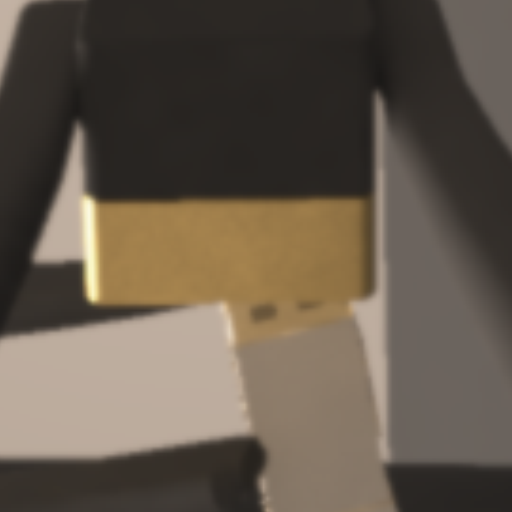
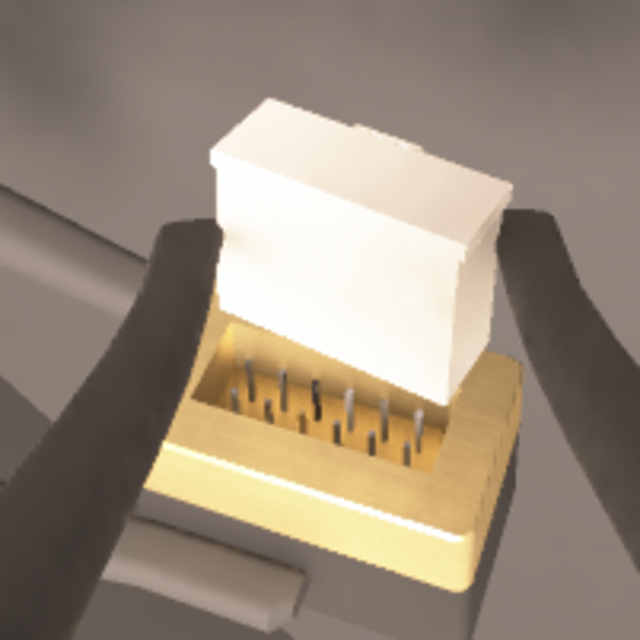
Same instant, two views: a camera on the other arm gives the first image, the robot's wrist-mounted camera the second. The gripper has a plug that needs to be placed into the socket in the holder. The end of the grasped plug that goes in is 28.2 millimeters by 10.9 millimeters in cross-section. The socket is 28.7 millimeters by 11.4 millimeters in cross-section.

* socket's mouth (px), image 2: (325, 393)
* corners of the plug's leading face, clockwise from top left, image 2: (271, 254), (488, 343), (445, 408), (218, 309)
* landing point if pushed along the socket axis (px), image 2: (354, 379)
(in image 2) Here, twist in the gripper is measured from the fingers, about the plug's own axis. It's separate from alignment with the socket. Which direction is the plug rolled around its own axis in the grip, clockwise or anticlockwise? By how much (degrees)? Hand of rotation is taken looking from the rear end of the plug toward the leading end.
clockwise, 30 degrees
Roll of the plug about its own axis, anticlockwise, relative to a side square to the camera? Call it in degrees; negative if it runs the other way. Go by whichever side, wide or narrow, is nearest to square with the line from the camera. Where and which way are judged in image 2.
-27
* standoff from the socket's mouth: 9 mm
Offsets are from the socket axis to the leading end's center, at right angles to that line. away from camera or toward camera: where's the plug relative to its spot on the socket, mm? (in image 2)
away from camera, 2 mm
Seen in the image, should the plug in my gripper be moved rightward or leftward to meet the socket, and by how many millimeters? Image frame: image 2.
Leftward, 3 mm
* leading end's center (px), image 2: (352, 326)
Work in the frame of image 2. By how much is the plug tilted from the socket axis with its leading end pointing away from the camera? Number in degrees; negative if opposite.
-9
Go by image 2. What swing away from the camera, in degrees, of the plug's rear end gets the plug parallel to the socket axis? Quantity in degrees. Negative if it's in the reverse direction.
-9
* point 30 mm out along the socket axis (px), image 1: (241, 442)
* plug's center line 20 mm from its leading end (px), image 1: (303, 416)
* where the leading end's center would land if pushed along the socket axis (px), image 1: (265, 154)
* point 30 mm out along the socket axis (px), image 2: (316, 209)
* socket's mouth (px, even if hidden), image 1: (234, 169)
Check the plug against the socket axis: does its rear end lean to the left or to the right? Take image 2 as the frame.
right
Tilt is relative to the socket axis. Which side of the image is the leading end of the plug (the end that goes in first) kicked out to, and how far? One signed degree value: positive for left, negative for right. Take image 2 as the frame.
4°
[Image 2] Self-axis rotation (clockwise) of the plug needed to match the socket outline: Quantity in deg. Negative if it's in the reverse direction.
-9
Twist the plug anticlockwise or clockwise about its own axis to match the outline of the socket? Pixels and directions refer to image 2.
anticlockwise
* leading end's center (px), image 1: (266, 241)
